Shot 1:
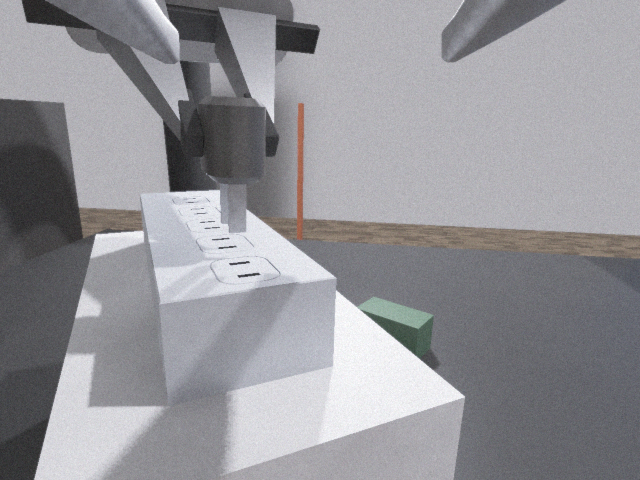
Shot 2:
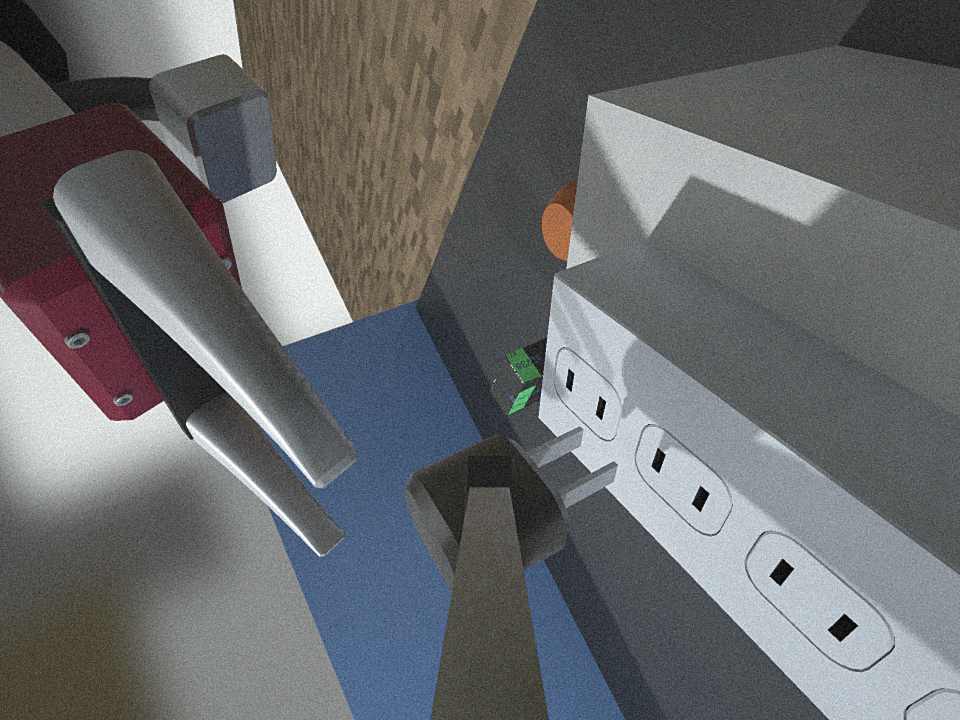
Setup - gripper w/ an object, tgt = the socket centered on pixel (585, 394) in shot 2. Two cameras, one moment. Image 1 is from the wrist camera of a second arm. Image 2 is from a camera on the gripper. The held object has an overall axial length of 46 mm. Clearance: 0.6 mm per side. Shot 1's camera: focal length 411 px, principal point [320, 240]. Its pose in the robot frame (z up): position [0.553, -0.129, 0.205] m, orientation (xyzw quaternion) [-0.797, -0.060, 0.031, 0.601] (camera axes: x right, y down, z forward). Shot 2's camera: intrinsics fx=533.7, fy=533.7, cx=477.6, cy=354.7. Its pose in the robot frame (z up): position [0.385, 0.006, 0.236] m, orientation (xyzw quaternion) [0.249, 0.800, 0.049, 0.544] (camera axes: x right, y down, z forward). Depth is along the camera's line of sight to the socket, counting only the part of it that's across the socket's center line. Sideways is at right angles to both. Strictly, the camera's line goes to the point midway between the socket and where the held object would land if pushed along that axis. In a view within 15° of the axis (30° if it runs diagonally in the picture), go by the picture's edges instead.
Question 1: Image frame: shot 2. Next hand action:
Shift the object 15 mm up in the image and 8 mm away from the camera. Then slide it straight in.
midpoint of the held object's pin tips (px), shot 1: [233, 227]
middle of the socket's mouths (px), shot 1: [244, 268]
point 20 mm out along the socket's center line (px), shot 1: [242, 212]
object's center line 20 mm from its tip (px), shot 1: [232, 174]
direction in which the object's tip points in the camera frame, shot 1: [-0.05, 0.95, 0.30]
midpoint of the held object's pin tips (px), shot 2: [597, 452]
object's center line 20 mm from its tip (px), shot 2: [530, 487]
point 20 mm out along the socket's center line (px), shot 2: [525, 423]
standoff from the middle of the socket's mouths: 10 mm
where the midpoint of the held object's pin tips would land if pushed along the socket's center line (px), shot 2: [628, 435]
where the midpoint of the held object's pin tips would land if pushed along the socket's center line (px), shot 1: [234, 254]
